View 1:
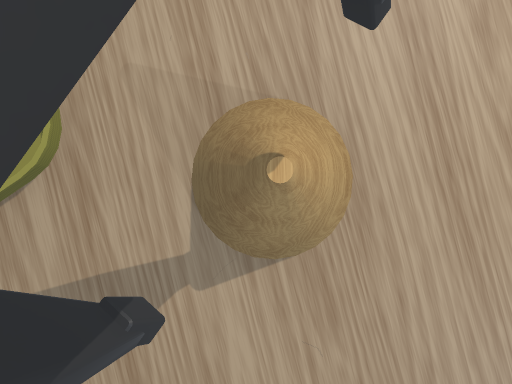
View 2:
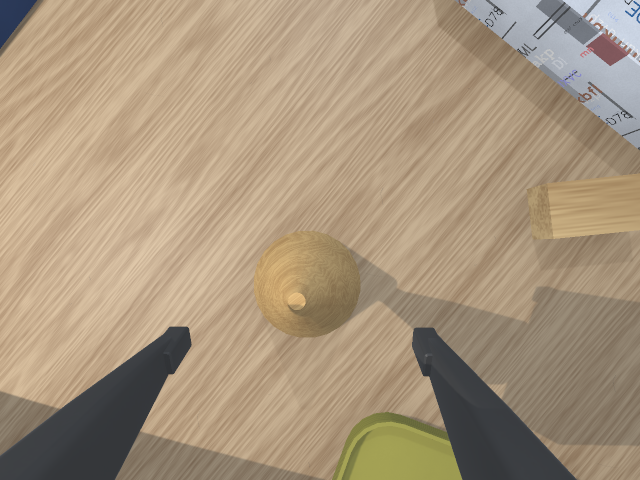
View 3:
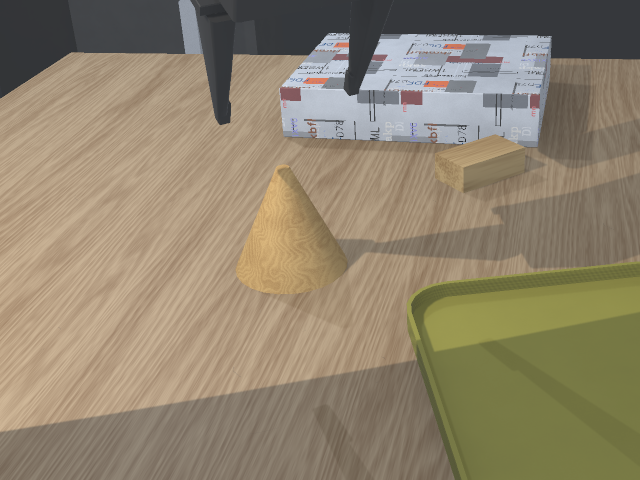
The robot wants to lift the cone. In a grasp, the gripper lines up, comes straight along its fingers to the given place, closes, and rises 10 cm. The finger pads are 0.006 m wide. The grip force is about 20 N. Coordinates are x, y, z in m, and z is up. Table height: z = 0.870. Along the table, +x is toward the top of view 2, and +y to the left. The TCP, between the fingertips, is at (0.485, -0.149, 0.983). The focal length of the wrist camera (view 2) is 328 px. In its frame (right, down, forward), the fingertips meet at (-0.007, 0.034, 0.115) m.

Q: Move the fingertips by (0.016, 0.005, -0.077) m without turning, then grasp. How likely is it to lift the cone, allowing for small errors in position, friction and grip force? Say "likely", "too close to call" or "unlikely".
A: too close to call

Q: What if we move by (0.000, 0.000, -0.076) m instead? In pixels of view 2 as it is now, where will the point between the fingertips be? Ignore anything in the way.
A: (311, 300)

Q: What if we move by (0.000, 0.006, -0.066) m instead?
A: (300, 303)
